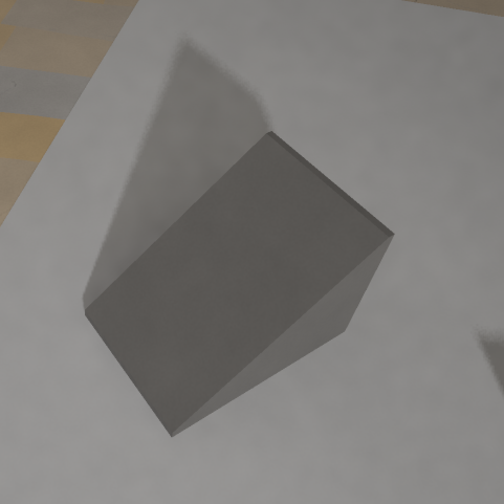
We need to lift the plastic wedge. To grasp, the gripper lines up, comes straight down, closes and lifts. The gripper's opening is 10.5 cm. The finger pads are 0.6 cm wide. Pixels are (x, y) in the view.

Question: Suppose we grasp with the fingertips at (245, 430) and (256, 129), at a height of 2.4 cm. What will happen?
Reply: It slips out of the fingers as they lift.
